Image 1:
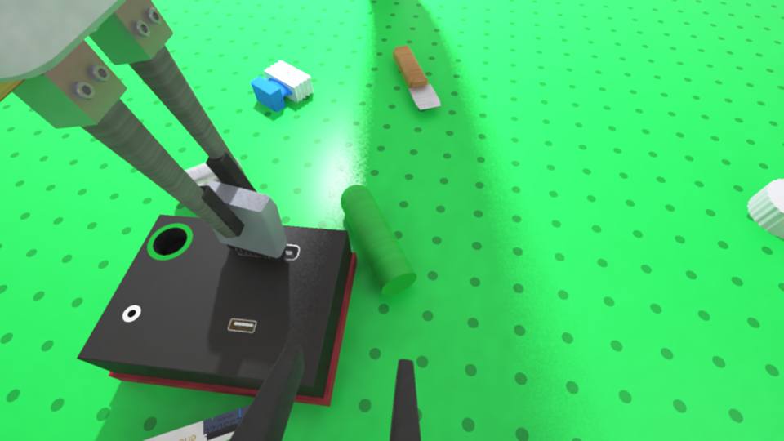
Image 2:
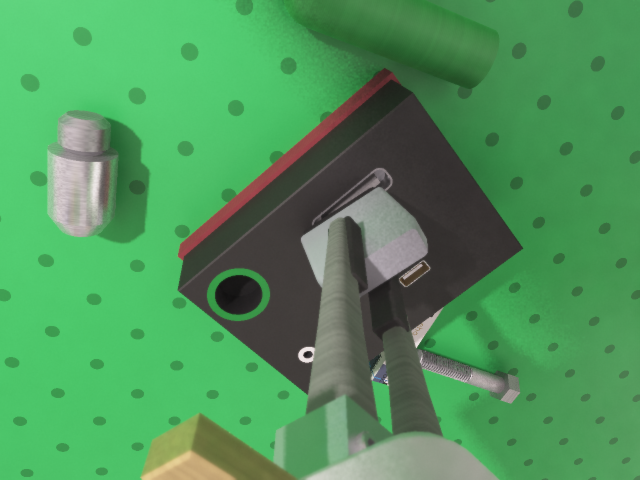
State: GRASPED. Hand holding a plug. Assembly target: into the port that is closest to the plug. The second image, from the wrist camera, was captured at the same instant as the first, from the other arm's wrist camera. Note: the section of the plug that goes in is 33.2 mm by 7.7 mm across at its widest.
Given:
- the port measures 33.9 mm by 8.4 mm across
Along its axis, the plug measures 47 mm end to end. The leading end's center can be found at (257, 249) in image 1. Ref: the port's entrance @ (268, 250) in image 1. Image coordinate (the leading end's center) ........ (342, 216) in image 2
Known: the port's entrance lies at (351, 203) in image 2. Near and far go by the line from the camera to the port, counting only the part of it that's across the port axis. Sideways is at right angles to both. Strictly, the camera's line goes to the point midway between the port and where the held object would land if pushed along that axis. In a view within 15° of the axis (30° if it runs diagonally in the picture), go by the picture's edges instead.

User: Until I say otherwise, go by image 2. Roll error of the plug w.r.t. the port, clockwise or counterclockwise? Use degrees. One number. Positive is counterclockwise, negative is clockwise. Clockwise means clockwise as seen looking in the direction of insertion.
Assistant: -9

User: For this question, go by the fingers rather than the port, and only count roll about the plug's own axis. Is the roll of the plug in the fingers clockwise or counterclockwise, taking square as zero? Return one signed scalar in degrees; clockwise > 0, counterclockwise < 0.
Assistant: 9

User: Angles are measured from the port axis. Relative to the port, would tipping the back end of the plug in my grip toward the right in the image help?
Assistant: No

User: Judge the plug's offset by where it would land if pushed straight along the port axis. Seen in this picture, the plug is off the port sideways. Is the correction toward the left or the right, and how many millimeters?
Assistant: Toward the right, 5.5 mm

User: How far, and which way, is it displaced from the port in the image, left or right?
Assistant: 5.5 mm left

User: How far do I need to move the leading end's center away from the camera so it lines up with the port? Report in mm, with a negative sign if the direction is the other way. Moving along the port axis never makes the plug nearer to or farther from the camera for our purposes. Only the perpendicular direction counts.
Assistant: -2.5

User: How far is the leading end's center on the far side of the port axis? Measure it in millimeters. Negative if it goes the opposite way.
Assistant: 2.5

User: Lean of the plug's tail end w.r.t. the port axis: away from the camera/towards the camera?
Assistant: Towards

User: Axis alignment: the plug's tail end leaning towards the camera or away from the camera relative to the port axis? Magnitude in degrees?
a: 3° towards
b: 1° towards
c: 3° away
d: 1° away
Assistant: a
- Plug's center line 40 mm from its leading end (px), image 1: (238, 204)
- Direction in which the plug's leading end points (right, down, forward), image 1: [-0.07, 0.60, 0.80]
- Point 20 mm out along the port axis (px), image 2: (363, 225)
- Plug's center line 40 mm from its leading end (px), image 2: (371, 259)
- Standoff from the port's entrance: 1.5 mm
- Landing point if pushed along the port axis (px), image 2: (341, 215)
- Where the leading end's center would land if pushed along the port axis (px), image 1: (257, 251)
